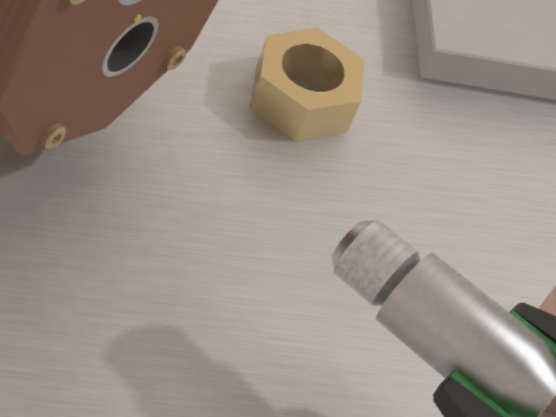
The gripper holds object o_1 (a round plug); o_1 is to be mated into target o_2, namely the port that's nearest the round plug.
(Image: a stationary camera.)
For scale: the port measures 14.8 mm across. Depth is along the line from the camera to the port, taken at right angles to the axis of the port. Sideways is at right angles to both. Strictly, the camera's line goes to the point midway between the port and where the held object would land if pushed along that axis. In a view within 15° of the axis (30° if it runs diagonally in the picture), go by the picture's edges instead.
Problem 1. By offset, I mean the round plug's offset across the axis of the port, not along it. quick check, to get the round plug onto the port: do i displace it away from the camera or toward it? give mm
toward the camera, 7.0 mm

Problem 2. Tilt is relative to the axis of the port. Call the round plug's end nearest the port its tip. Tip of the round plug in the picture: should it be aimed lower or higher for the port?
higher
